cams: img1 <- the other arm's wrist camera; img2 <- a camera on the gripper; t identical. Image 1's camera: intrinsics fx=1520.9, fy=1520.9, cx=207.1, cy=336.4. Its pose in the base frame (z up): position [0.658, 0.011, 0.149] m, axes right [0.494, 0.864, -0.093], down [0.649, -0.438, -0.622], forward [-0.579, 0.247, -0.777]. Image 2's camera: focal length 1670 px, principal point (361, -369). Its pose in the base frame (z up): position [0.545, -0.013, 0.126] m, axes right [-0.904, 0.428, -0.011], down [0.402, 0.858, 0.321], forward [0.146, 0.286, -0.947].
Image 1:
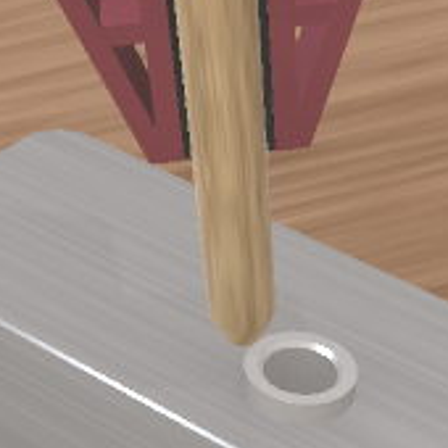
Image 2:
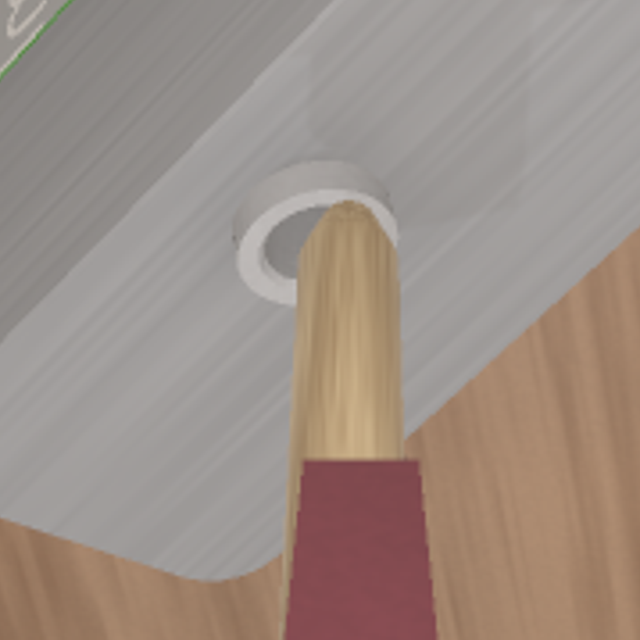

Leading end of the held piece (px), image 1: (244, 332)
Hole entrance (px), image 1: (300, 367)
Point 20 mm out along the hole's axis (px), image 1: (325, 191)
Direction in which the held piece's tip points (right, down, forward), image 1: [0.07, 0.63, 0.77]
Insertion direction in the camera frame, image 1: [-0.07, 0.78, 0.62]
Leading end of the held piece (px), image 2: (348, 222)
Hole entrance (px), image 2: (318, 248)
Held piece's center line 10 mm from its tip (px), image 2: (347, 338)
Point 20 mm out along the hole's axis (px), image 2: (379, 527)
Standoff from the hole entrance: 3 mm
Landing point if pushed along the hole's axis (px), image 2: (340, 186)
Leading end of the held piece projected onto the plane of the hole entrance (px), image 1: (241, 357)
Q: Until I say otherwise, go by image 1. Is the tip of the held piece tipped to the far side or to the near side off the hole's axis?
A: Far side
